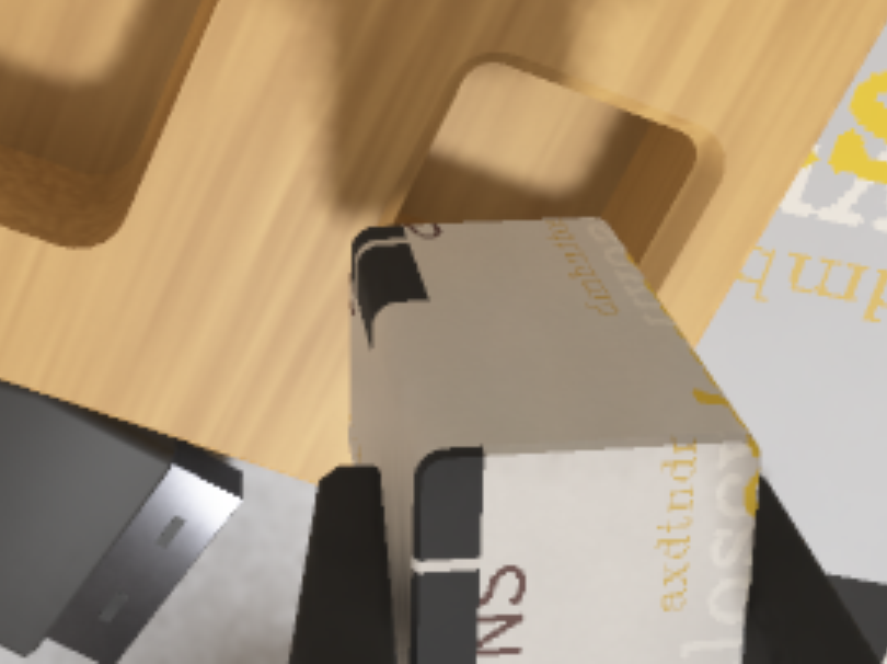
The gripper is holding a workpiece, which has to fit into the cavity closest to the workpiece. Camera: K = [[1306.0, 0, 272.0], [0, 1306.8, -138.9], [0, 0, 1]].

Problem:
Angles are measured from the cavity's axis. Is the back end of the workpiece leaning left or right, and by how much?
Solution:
Right, 6°
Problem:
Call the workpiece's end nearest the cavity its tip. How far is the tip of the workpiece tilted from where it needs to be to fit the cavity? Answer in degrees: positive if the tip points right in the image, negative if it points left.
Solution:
-6°
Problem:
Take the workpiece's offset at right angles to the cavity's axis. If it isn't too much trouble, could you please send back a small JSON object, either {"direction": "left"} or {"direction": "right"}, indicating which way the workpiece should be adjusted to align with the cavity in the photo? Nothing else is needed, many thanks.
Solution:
{"direction": "right"}
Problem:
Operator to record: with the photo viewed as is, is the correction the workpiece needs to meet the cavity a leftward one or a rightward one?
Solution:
Rightward
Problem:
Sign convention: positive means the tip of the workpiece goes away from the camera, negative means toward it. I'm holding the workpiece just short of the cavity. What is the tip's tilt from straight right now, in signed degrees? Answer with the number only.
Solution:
3
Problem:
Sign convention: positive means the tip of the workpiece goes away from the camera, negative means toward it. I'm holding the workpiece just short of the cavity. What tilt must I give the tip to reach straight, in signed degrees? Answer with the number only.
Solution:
-3
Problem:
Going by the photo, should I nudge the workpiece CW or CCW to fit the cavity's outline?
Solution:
Nudge it 22° CW.
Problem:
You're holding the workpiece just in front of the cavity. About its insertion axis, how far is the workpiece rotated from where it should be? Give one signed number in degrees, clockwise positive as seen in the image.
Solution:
-22°
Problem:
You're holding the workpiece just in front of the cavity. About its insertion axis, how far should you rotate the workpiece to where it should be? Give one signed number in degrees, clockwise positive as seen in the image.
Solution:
+22°
